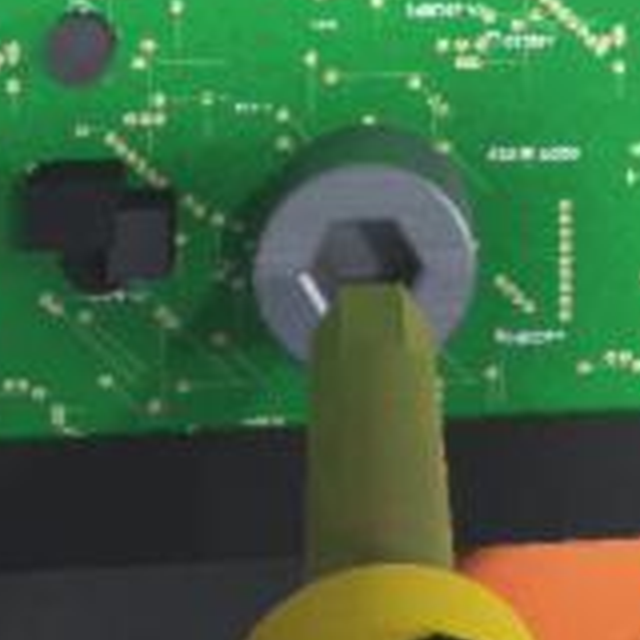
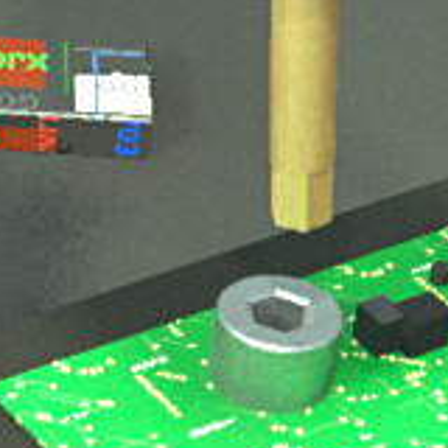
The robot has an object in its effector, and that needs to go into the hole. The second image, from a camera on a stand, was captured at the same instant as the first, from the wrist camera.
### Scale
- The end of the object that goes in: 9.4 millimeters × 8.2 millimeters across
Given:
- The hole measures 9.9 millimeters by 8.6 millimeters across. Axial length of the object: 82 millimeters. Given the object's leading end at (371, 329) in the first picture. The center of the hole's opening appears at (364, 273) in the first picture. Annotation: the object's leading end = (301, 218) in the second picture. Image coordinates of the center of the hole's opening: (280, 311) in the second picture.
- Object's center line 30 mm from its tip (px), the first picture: (380, 576)
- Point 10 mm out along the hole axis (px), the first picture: (361, 317)
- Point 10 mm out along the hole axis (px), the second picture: (288, 257)
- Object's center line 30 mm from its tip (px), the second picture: (304, 33)
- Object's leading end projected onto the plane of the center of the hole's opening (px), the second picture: (284, 321)
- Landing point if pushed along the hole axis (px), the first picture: (376, 245)

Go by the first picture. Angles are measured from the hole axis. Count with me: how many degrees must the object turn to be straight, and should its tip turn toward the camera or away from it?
8 degrees, away from the camera.

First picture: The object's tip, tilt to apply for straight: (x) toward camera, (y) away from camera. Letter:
y

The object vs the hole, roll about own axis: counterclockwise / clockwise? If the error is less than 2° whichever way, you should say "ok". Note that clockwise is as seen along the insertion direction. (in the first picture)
ok

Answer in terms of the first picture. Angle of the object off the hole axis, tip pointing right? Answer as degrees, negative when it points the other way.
-3

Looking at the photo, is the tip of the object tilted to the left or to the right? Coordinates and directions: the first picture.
To the left.

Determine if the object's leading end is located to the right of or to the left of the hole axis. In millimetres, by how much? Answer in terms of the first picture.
Right, 0.9 mm

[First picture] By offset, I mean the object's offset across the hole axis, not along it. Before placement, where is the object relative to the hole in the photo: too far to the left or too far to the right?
It's too far to the right.

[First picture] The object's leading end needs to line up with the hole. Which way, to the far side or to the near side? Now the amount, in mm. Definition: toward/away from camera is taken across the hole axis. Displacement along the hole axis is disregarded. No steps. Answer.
Far side, 2.5 mm

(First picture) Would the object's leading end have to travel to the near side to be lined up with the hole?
No
